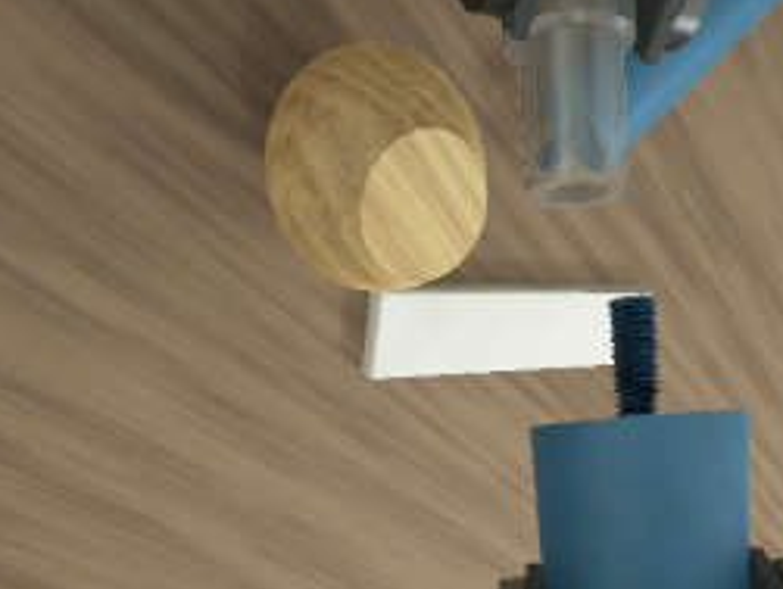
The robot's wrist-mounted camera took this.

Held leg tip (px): (632,299)
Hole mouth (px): (577,193)
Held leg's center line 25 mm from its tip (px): (641,512)
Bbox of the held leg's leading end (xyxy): [607, 294, 656, 303]
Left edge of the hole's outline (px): (545,196)
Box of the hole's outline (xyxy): [545, 182, 610, 203]
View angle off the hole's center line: 75°
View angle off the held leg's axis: 81°
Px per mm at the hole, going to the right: 8.6
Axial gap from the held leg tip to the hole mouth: 12 mm
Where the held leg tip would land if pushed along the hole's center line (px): (626,188)
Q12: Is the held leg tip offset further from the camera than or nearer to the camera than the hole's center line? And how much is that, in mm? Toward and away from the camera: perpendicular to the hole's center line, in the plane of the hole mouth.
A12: 0 mm
